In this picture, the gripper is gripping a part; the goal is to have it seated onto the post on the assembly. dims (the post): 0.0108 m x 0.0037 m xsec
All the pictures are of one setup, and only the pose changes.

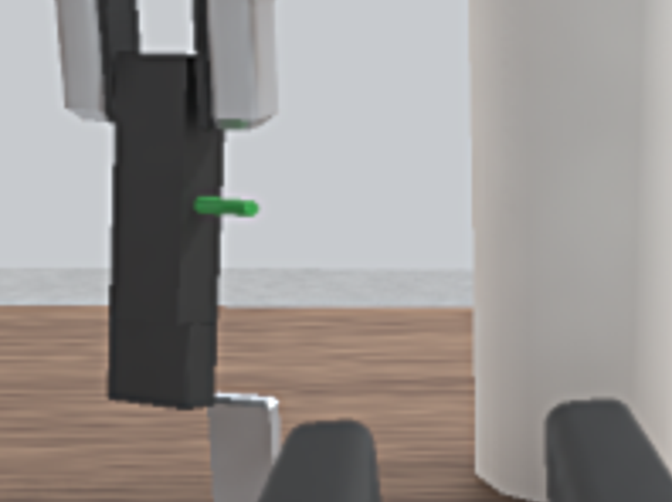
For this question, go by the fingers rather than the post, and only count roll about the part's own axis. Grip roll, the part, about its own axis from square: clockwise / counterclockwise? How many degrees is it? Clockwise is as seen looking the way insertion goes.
Clockwise, 8°

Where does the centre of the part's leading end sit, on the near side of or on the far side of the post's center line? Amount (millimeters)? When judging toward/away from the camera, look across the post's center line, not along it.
Near side, 4.3 mm
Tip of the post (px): (242, 396)

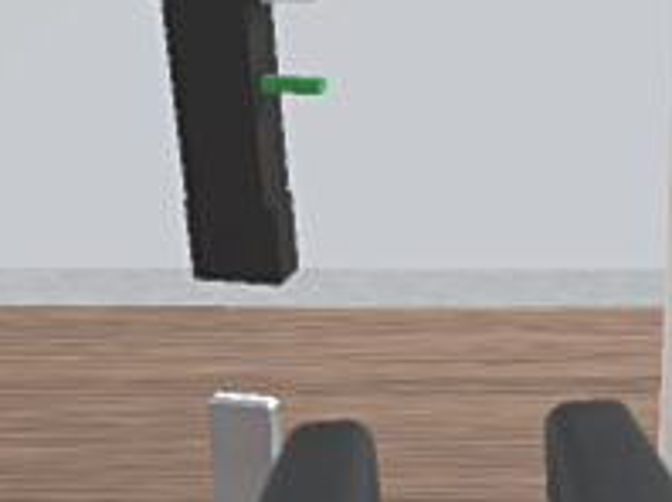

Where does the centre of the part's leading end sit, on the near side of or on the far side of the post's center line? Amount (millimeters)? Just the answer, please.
Far side, 4.0 mm
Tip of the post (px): (242, 396)

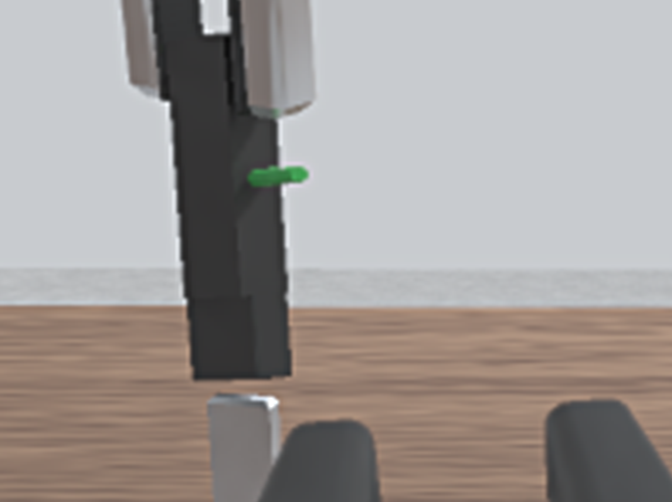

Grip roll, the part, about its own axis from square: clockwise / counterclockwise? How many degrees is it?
Clockwise, 1°

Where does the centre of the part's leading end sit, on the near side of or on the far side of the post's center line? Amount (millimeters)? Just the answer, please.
Near side, 0.1 mm
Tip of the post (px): (242, 396)

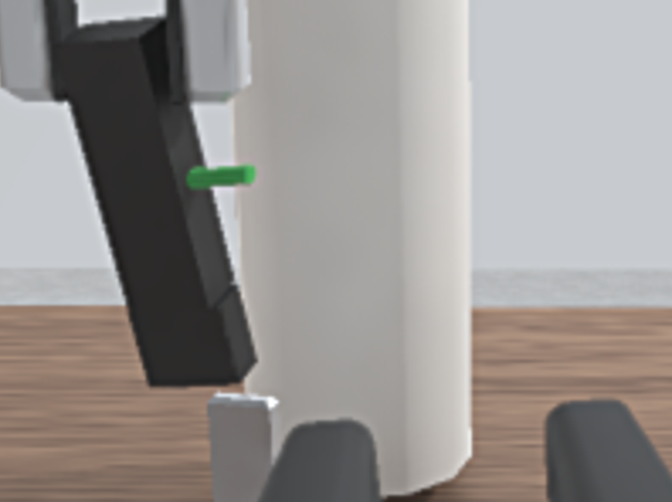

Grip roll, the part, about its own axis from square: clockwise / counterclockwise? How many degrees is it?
Clockwise, 9°

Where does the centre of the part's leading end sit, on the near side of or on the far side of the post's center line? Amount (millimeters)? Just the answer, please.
Near side, 12.4 mm
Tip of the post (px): (242, 396)

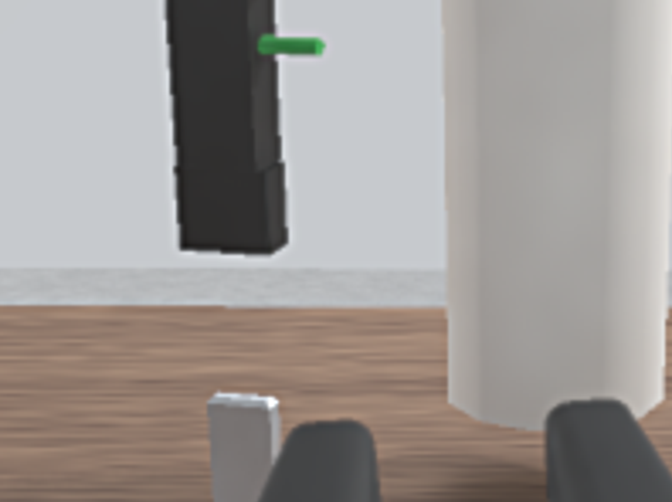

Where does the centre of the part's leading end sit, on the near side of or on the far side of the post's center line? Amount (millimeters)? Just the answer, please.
0.0 mm
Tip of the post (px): (242, 396)

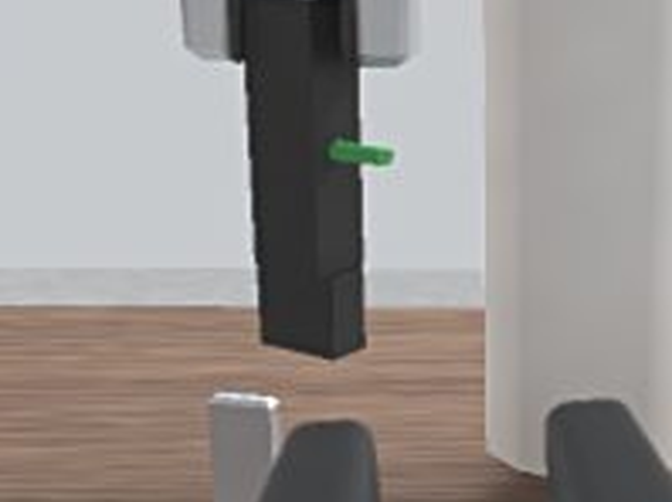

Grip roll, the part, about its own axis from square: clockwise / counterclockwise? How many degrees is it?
Clockwise, 21°

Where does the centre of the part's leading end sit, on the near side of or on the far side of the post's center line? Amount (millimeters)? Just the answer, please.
Near side, 8.4 mm
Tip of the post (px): (242, 396)

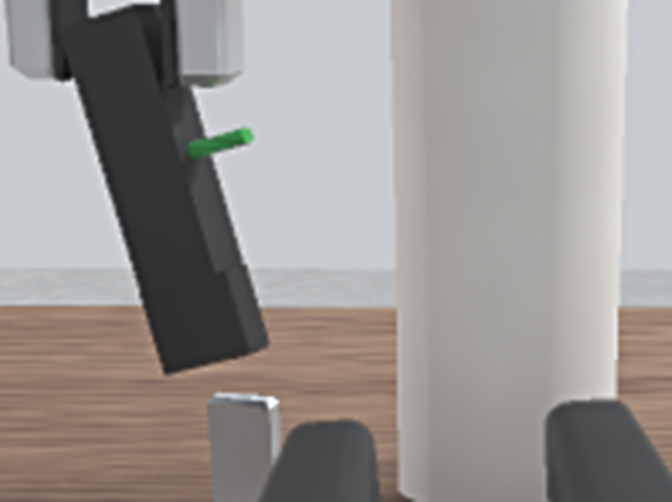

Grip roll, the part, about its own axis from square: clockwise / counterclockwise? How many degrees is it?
Clockwise, 1°

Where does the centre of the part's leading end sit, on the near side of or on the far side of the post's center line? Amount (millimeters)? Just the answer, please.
Near side, 9.6 mm
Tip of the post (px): (242, 396)

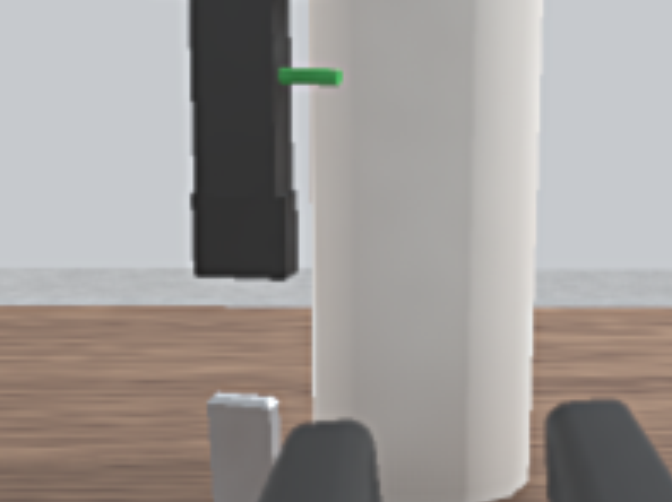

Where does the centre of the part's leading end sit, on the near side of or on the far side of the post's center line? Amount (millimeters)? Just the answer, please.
Far side, 4.4 mm
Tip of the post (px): (242, 396)
